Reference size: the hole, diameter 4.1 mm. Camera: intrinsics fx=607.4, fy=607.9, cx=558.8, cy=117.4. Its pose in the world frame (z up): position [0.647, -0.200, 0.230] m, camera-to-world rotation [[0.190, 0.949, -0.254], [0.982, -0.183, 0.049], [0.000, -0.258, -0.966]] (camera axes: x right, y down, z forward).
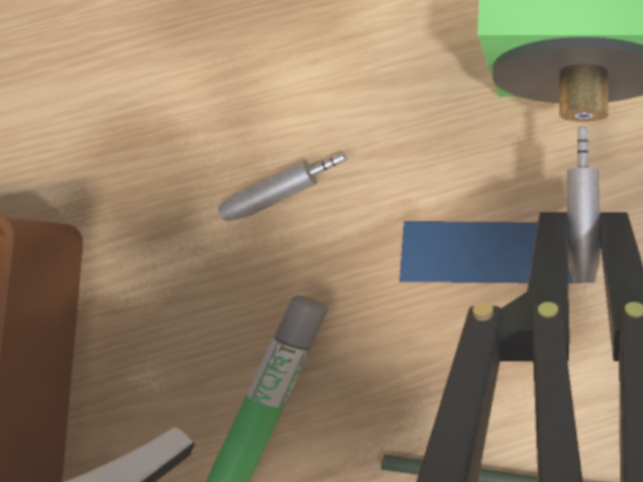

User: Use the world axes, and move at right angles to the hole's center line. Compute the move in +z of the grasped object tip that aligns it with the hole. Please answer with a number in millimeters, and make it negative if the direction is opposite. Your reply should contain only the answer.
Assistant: -2.3
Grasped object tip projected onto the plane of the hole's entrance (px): (582, 113)
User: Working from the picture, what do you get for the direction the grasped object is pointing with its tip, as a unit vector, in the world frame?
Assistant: [-0.98, 0.19, 0.00]
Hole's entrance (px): (583, 115)
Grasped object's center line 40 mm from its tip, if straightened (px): (583, 255)
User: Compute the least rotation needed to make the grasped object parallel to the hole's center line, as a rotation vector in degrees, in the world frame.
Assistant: [0, 0, 0]
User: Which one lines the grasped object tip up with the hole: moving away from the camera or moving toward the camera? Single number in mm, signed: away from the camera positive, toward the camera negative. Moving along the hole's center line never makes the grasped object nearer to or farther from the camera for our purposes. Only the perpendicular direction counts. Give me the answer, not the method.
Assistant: +2.3
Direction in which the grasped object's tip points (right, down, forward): [0.00, -0.97, 0.26]
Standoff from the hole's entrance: 4.4 mm
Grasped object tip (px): (582, 127)
